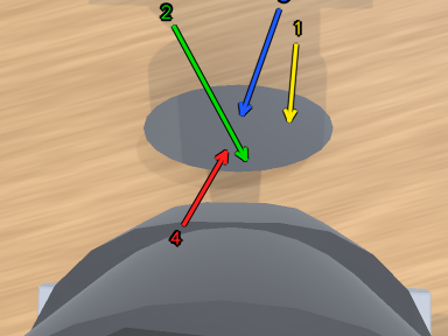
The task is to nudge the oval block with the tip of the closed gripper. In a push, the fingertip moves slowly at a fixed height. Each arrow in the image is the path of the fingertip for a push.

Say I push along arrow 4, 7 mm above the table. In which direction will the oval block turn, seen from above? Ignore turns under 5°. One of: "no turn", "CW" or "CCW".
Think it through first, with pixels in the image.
The push goes from [183, 224] to [225, 152].
In the image, it goes mostly up.
The center of mass is at [238, 130].
The push's line passes through the center of mass.
Pushing up, through the center of mass, slides it with almost no turn.
Answer: no turn
